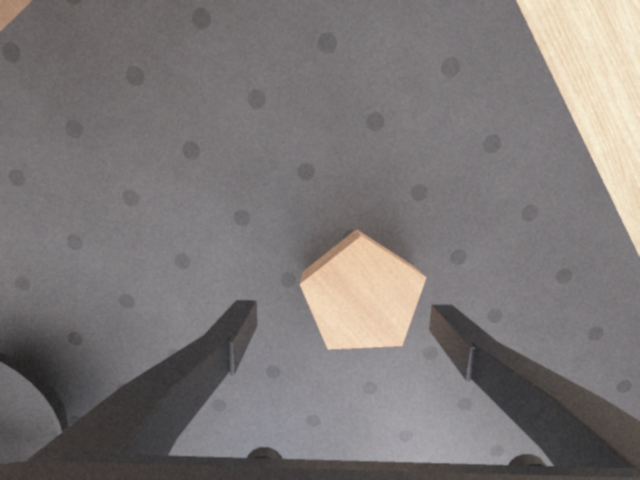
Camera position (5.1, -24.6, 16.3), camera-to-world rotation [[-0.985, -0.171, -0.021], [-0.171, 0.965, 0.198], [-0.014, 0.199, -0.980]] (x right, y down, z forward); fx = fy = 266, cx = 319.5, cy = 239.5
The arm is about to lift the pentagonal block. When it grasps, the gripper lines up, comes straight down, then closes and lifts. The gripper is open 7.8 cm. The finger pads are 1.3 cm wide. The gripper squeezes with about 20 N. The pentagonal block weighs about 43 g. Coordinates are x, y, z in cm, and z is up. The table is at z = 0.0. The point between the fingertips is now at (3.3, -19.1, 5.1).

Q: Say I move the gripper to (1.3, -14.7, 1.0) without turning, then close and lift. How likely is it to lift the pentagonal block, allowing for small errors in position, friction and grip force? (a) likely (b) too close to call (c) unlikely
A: c

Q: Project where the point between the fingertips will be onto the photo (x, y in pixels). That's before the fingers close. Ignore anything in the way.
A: (356, 352)

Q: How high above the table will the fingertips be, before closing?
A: 1.0 cm

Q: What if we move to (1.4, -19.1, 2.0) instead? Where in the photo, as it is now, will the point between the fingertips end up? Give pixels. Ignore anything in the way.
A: (371, 294)

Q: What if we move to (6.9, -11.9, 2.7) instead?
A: (257, 395)
